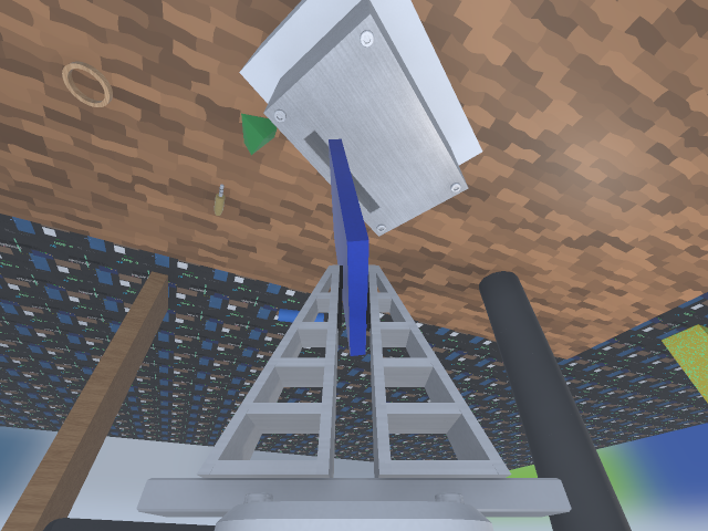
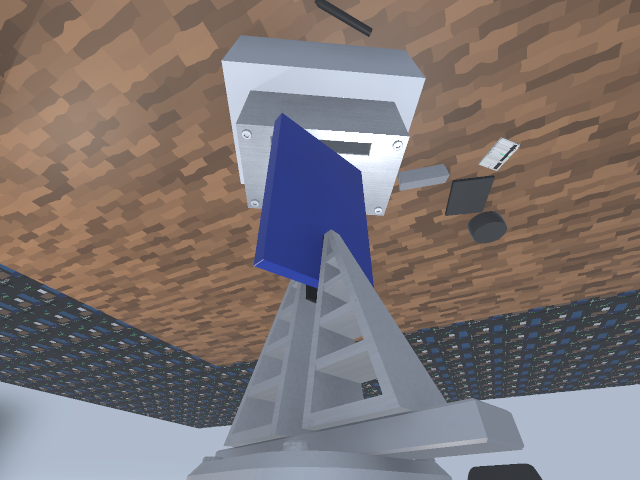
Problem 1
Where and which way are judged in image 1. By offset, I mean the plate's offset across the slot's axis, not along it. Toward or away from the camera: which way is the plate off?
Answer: Away from the camera
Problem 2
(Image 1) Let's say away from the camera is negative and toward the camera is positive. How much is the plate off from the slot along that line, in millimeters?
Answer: -3.4 mm
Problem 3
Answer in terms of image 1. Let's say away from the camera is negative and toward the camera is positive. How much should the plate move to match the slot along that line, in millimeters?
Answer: +3.4 mm
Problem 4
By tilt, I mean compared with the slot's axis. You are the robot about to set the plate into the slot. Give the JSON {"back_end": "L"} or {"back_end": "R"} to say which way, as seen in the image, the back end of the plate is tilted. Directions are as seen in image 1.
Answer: {"back_end": "R"}
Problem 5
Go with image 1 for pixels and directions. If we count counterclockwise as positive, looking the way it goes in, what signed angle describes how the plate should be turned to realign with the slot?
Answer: 37.0°
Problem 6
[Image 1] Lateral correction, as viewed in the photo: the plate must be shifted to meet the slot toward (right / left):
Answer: Right
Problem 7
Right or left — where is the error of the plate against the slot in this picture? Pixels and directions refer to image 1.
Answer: Left
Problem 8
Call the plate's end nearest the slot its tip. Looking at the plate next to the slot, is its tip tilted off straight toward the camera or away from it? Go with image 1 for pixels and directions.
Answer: Its tip is tilted off away from the camera.
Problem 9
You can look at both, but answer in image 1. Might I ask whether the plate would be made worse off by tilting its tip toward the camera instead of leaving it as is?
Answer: No
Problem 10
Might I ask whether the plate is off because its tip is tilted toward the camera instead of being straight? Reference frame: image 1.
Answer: No
